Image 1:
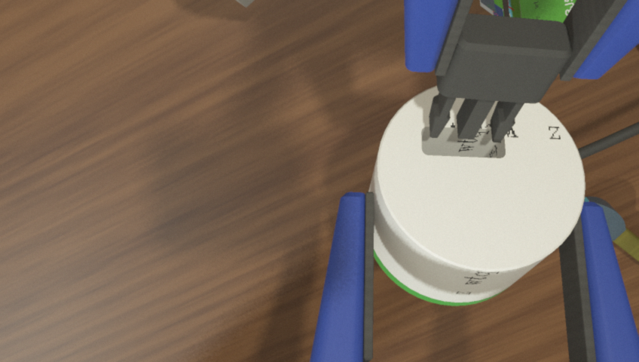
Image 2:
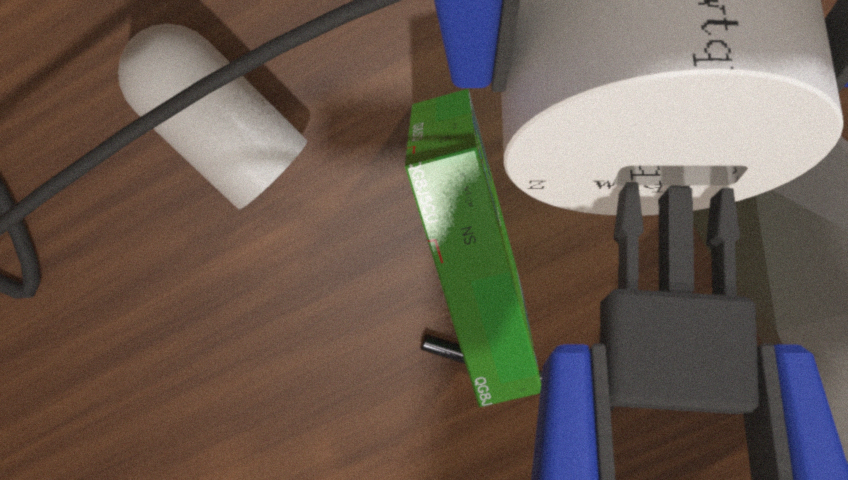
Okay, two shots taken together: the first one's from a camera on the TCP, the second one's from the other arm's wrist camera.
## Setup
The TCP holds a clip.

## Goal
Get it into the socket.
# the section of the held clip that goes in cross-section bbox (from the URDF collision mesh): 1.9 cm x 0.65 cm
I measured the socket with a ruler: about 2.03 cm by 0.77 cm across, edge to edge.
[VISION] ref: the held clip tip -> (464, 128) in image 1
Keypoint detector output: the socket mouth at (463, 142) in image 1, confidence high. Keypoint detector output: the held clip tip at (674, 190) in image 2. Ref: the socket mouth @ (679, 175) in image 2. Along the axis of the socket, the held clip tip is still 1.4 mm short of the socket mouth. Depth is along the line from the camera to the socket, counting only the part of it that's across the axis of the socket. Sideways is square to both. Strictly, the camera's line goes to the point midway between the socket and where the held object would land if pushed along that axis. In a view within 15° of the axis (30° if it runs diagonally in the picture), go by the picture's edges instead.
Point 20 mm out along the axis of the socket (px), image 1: (484, 101)
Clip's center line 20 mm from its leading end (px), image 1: (490, 78)
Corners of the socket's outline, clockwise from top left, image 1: (421, 126), (503, 129), (506, 158), (421, 155)
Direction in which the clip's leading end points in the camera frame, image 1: [-0.09, 0.47, 0.88]
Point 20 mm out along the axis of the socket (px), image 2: (692, 295)
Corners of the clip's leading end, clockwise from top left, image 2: (627, 181), (734, 188), (720, 199), (618, 193)
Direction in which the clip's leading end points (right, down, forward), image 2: [0.06, -0.97, 0.25]
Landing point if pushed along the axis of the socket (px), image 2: (674, 183)
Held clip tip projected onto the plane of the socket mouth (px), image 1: (462, 131)

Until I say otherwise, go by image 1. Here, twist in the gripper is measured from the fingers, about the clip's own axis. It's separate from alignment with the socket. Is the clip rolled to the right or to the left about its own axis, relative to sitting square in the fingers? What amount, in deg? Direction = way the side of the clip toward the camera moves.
0 deg

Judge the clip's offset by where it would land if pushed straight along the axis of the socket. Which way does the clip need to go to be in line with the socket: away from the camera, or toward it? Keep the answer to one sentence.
It needs to go toward the camera.

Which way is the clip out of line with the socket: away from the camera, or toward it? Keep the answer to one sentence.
It is out of line away from the camera.

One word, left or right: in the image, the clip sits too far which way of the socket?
left

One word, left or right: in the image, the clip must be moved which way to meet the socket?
right

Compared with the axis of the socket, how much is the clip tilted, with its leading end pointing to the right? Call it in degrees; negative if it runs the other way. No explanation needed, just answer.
-1

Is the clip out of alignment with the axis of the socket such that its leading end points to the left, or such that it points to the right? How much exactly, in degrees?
1 deg left

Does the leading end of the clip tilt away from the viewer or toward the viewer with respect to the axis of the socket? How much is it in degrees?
7 deg toward

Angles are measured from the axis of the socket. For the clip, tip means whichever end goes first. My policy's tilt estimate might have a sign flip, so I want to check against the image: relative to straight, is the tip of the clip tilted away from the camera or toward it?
The tip is tilted toward the camera.

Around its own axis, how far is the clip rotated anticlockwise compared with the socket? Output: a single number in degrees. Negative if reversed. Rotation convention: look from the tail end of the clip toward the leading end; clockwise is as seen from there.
0

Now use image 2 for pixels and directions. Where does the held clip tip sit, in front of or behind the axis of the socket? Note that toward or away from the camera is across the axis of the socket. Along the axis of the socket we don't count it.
Behind

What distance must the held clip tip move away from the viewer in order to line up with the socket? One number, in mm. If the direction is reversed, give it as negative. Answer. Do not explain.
-2.8
